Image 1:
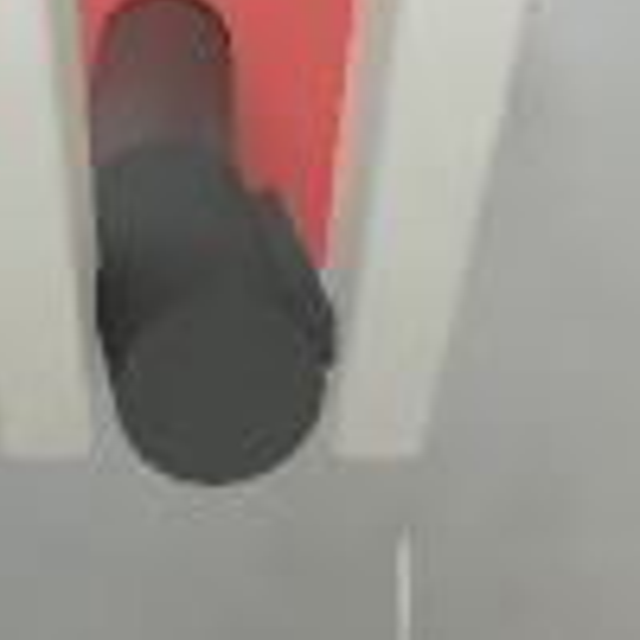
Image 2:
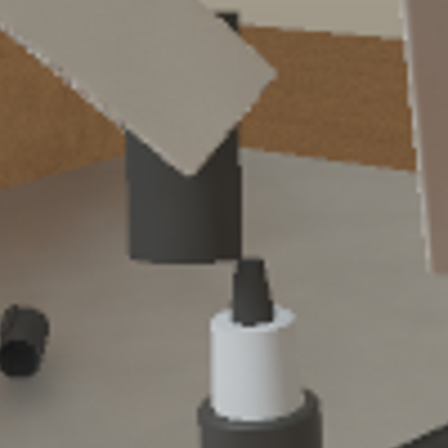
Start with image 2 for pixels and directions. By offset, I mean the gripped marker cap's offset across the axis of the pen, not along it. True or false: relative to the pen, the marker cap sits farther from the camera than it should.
False

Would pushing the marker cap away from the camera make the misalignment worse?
No

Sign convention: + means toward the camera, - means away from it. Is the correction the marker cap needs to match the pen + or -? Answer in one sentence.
The correction is -.

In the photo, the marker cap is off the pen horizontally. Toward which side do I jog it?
The right side

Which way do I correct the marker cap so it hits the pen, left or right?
right

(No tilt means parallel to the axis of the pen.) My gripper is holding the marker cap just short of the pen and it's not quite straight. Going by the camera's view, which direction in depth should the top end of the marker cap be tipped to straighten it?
Toward the camera
